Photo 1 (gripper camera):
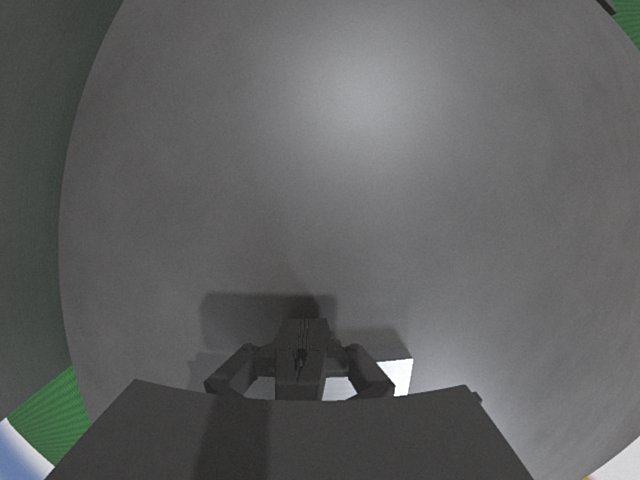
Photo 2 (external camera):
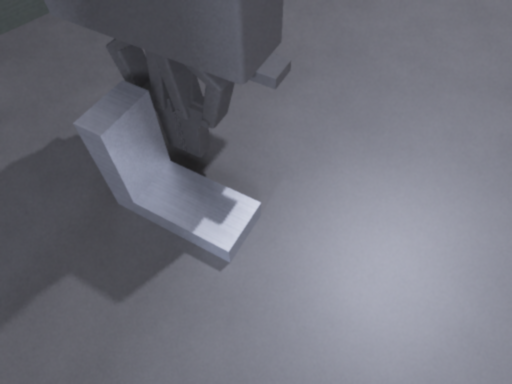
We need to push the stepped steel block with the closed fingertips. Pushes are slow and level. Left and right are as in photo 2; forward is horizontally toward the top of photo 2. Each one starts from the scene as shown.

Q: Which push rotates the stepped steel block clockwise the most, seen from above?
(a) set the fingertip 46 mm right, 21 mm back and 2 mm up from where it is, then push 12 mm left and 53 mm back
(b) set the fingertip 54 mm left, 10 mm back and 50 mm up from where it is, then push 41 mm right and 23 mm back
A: (a)

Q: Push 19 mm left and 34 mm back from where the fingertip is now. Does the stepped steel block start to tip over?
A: No

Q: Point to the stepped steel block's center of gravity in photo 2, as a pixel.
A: [161, 178]

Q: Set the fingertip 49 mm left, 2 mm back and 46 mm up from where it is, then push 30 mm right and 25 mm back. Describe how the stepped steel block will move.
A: It slides along with almost no turn.

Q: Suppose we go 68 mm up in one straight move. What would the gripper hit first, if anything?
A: Nothing

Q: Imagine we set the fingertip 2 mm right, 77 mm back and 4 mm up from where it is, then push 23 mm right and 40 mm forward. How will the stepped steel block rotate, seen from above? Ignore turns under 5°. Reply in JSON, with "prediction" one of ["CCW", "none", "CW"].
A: {"prediction": "CCW"}

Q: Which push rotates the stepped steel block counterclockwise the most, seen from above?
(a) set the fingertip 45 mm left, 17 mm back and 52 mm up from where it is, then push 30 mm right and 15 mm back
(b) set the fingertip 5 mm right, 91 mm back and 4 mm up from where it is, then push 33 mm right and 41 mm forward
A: (b)

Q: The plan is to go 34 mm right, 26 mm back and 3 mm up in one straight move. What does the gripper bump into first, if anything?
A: Nothing

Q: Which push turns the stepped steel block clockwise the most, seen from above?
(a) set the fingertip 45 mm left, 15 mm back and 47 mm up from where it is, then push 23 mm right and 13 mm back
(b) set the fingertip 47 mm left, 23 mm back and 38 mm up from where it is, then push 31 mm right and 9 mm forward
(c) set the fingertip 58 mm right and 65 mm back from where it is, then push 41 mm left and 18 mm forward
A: (b)
